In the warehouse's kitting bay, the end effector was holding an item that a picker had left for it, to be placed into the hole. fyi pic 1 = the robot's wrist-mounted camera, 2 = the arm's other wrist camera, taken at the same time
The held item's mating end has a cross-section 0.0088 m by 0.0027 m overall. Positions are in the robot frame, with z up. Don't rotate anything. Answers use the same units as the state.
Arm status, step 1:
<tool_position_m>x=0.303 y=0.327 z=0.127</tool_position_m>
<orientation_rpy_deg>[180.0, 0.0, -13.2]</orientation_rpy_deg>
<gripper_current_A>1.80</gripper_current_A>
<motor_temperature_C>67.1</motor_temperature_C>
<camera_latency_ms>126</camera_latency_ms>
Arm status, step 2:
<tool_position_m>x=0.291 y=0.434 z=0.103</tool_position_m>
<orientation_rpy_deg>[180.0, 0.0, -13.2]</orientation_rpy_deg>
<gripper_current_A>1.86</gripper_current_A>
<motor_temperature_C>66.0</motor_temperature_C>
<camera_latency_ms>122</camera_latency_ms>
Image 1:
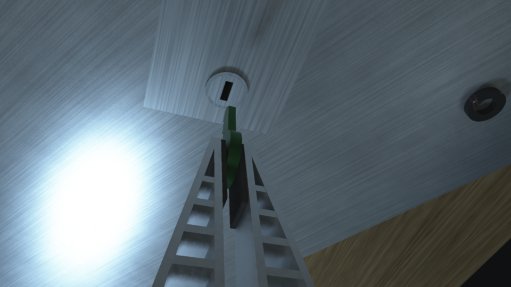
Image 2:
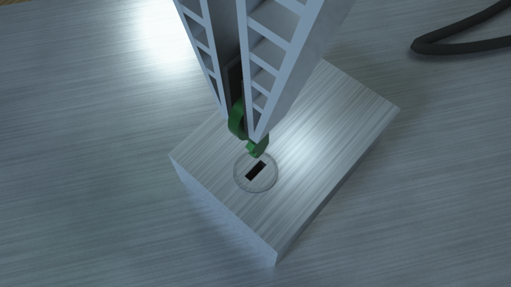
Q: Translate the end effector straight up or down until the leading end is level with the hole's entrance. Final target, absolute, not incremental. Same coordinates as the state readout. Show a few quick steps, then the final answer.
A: Now at x=0.291 y=0.434 z=0.103
Move by x=0.000 y=0.000 z=-0.015
x: 0.291 + 0.000 = 0.291
y: 0.434 + 0.000 = 0.434
z: 0.103 - 0.015 = 0.088
Answer: x=0.291 y=0.434 z=0.088
